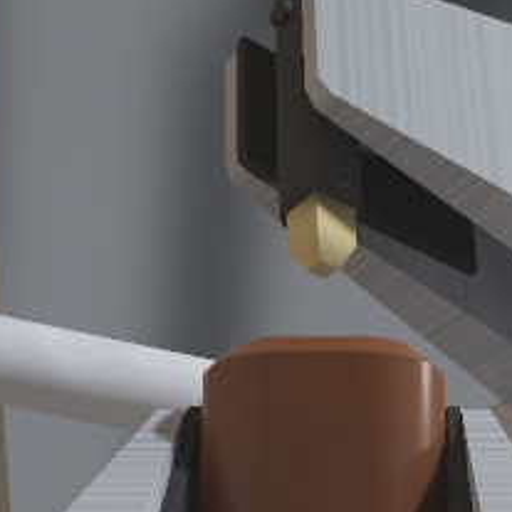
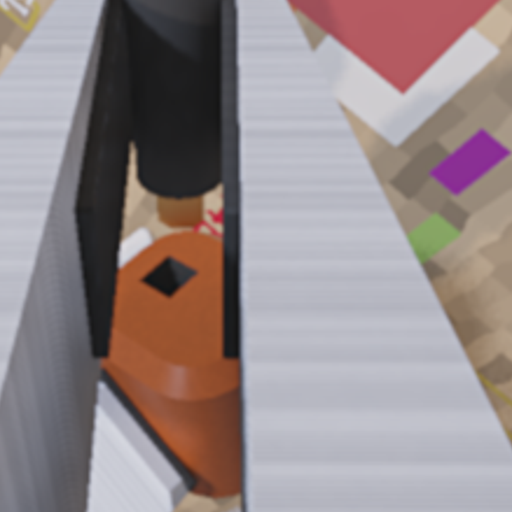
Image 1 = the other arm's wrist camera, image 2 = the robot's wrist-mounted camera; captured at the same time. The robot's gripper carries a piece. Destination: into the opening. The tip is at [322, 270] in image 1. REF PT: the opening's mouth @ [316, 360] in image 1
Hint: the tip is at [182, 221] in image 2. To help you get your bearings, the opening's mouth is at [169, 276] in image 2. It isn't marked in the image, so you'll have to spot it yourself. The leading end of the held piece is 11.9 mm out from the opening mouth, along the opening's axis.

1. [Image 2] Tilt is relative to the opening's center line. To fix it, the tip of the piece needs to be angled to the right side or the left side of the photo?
It needs to be angled to the right side.
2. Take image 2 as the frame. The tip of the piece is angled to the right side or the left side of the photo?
It is angled to the left side.
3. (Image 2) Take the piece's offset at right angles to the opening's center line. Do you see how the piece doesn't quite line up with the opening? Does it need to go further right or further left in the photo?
It needs to go further left.
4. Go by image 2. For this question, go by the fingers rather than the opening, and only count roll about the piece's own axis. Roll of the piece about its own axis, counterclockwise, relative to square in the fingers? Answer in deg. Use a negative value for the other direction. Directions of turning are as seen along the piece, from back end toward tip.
0
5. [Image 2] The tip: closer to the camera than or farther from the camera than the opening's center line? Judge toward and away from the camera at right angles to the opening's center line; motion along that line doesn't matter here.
closer
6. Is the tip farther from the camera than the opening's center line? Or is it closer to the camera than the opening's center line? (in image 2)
closer
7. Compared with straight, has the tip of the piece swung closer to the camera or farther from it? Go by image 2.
farther
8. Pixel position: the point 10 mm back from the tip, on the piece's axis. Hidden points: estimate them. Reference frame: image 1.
[319, 190]
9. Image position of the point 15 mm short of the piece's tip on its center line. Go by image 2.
[178, 119]
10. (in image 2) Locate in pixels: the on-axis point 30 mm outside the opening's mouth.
[121, 76]
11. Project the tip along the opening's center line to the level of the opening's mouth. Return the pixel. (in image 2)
[198, 294]
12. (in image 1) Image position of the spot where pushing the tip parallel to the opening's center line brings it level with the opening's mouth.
[321, 379]
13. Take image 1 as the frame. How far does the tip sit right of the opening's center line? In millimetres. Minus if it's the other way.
0.5
